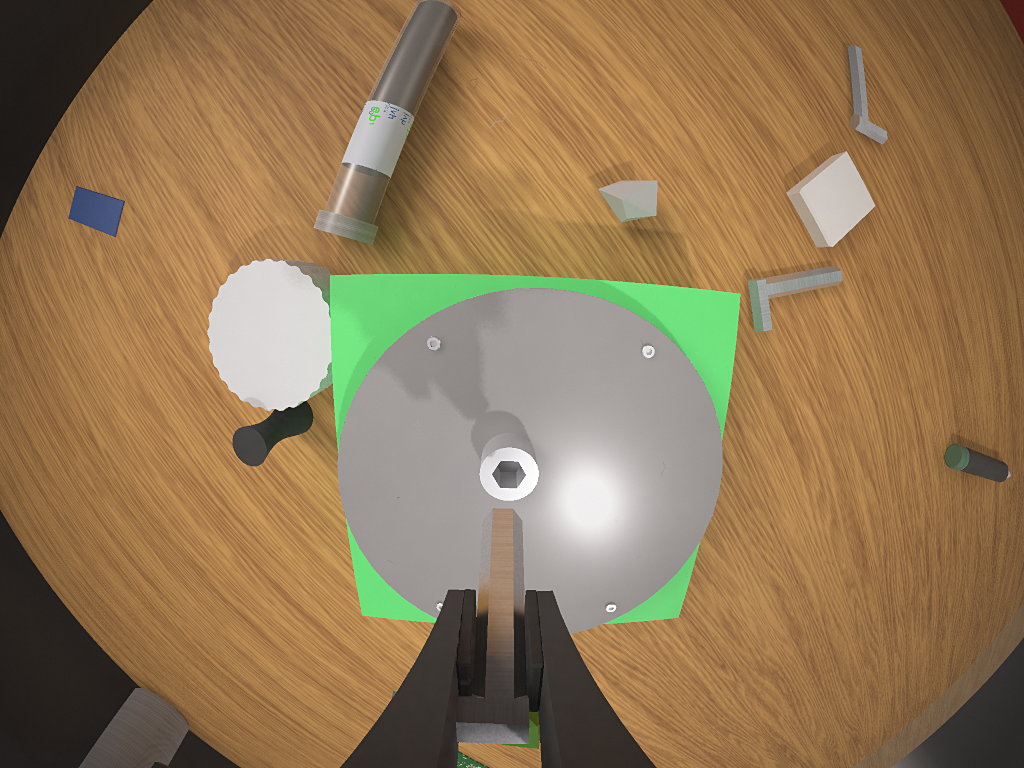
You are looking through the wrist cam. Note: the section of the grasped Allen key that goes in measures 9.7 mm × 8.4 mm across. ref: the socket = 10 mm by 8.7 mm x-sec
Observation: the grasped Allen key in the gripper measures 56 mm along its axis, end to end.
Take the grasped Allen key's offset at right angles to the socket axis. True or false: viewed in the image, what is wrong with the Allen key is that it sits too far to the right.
False
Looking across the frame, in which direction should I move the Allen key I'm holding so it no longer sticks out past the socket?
To the right.
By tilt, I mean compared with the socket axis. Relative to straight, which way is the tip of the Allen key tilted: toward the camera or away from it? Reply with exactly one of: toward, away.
toward
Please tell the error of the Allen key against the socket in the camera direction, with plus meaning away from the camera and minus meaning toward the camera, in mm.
+2.2 mm
